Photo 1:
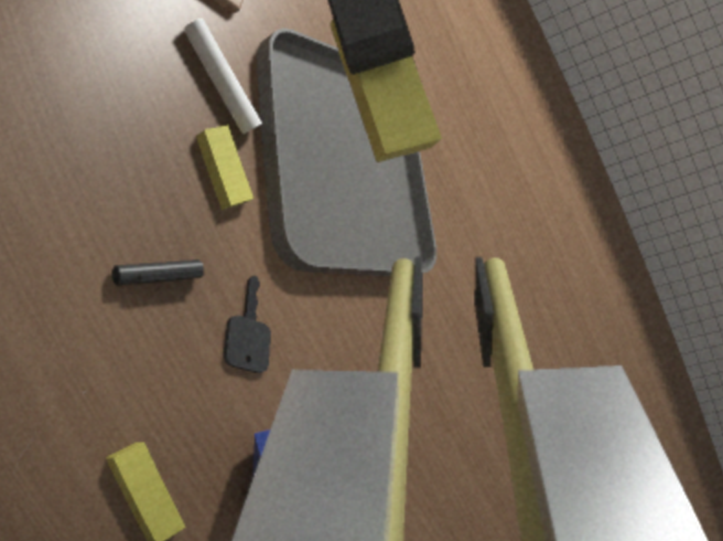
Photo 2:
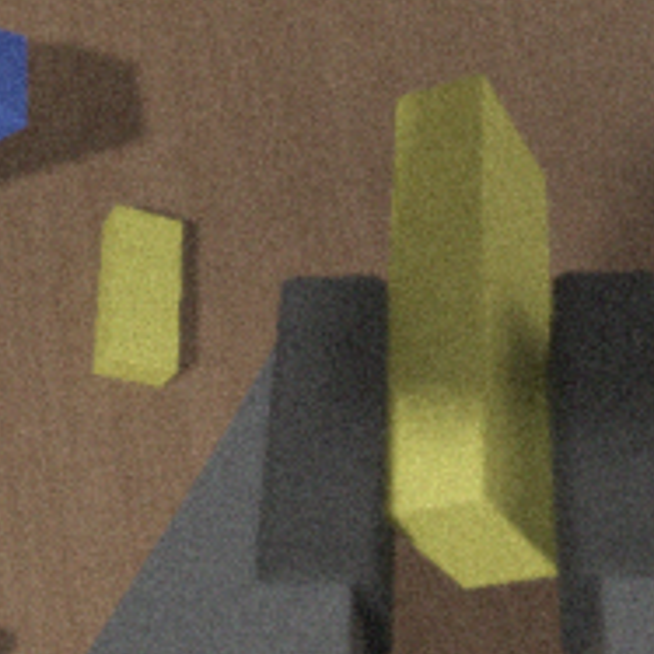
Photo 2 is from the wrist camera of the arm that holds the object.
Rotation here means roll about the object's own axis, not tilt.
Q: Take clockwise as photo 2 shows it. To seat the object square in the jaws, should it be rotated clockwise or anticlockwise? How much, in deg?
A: 23° clockwise
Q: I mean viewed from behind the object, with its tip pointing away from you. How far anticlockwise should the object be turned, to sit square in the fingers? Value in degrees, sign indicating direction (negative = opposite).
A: -23
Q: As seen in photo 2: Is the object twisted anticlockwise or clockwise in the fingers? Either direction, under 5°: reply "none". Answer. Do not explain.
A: Anticlockwise
